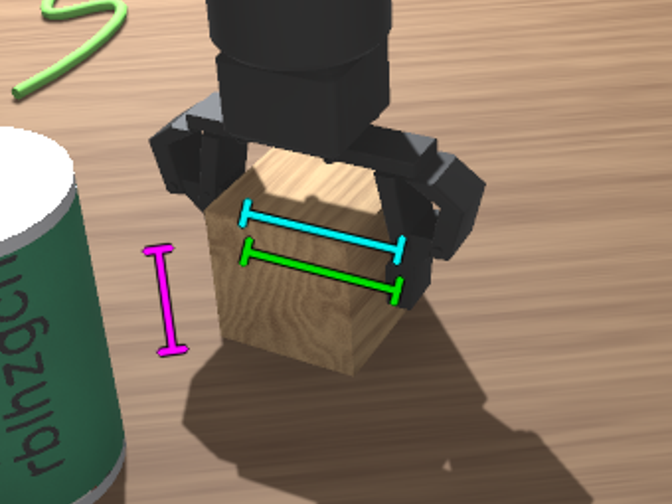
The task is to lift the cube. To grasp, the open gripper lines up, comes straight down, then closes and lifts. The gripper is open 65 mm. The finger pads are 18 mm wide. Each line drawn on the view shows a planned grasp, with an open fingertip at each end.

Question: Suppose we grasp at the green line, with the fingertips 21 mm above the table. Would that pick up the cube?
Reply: Yes
